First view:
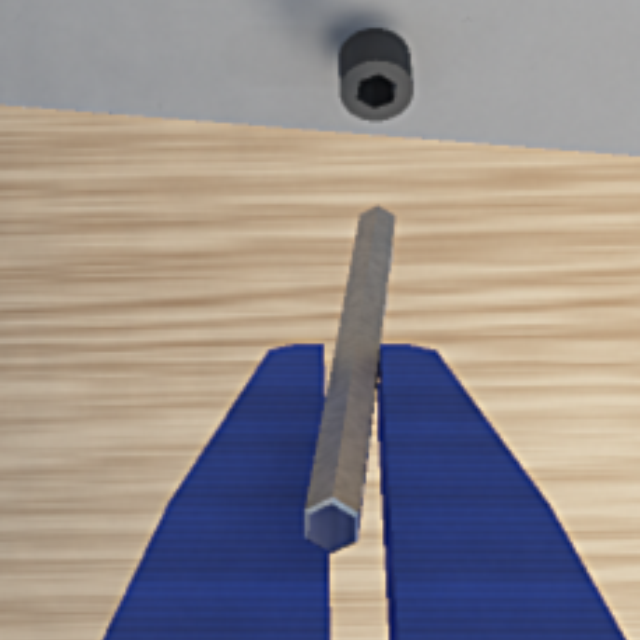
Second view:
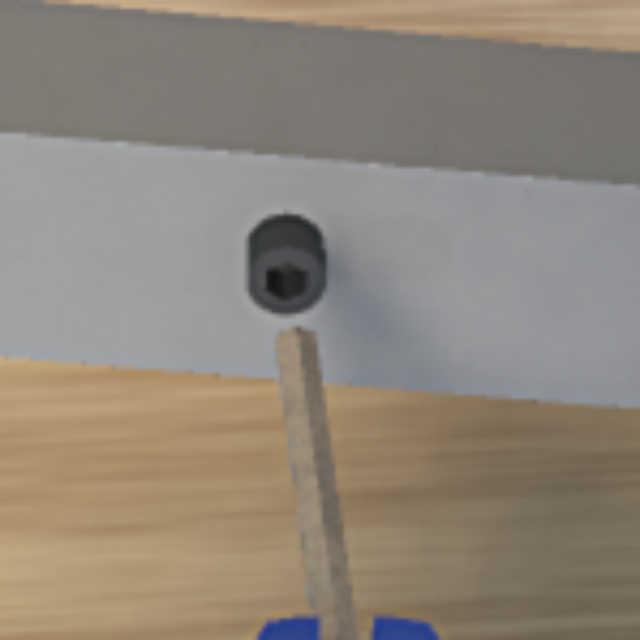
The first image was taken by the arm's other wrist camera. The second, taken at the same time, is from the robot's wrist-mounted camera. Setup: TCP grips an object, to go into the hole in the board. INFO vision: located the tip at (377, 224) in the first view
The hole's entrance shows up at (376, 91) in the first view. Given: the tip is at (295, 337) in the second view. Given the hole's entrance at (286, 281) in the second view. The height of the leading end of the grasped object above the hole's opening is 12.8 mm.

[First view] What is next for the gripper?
Tilt the object's rear end 4° to the right and 21° away from the viewer, pivoting on its tip. Twist it 5° clockwise, as seen from its rear end. Shift the object 1 mm to the right and 4 mm toward the viewer. Then push it straight in.
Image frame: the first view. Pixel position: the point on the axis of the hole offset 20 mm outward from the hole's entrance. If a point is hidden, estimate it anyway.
(387, 248)
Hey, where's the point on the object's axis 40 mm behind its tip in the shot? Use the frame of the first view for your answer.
(342, 456)
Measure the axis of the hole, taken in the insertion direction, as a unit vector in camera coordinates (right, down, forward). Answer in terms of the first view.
[0.00, -0.54, 0.84]
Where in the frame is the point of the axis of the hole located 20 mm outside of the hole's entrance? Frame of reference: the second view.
(291, 437)
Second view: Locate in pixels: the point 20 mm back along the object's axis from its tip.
(327, 578)
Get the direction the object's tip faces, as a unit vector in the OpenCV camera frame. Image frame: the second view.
[-0.09, -0.82, 0.57]
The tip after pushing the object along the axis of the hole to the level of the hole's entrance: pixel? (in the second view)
(291, 242)
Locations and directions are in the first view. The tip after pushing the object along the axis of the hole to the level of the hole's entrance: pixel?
(371, 126)
